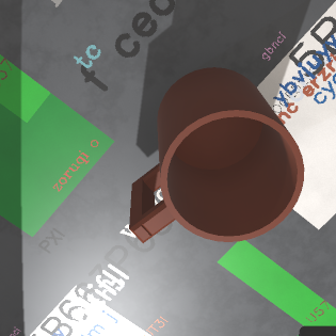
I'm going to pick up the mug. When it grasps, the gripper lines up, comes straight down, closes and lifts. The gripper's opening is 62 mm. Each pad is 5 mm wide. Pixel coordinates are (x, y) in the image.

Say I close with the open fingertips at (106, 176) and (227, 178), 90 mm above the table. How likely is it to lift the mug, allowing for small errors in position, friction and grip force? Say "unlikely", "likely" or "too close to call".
too close to call
